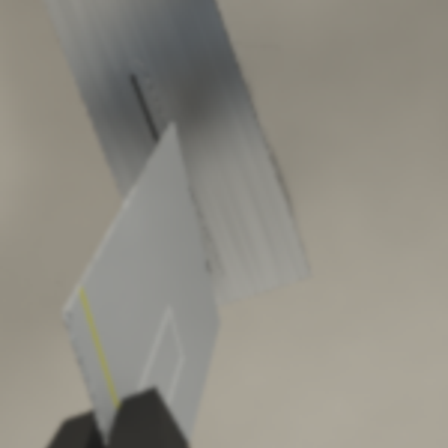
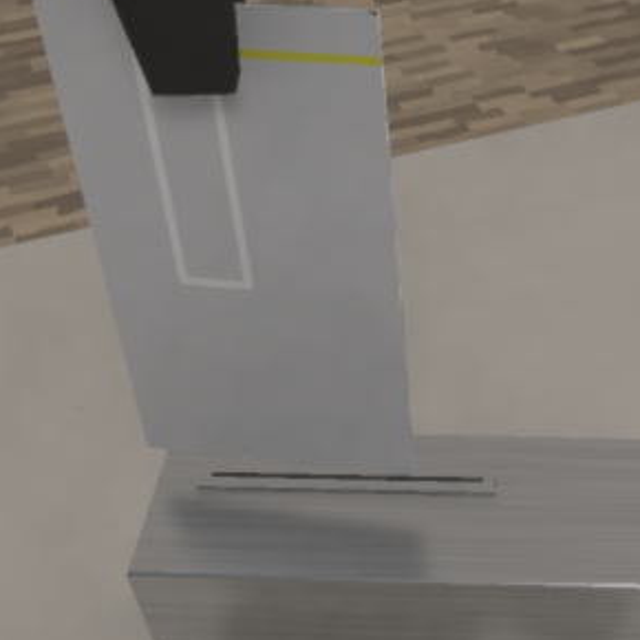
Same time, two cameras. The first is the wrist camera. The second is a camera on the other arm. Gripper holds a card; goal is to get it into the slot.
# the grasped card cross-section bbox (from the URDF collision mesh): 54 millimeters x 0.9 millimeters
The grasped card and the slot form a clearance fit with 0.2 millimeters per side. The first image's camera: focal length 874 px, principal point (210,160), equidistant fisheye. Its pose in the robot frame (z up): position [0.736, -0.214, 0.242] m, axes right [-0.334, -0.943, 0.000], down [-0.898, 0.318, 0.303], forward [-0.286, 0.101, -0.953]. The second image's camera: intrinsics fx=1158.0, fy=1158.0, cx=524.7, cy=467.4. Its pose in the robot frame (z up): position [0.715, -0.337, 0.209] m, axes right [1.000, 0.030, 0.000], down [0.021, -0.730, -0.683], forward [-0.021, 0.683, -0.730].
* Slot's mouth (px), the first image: (171,176)
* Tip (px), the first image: (196,227)
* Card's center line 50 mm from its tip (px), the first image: (156,338)
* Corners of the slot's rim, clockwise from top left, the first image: (130,78), (135,77), (209,267), (204,269)
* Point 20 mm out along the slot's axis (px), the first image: (167,205)
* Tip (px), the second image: (279,460)
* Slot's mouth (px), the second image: (347,477)
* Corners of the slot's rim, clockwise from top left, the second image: (217,471), (478,477), (478,482), (216,476)
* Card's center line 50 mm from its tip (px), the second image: (239,224)
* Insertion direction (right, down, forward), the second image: [0.00, 0.68, 0.73]
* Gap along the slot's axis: 0.7 cm
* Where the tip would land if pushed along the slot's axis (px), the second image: (285,484)
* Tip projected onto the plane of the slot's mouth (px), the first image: (197,216)
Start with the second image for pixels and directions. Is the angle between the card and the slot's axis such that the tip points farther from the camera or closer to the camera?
Closer
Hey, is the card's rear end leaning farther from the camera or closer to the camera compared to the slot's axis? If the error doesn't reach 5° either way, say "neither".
Farther
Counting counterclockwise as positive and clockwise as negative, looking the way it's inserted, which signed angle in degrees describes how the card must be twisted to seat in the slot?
7.9°
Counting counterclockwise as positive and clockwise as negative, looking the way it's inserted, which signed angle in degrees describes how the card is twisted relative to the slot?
-7.9°
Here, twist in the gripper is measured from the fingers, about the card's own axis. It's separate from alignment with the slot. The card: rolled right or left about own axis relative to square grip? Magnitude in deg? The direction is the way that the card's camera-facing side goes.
Left, 13.0°
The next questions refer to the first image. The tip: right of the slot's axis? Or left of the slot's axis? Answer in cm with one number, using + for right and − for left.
0.7
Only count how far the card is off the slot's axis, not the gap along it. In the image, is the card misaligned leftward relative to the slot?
No
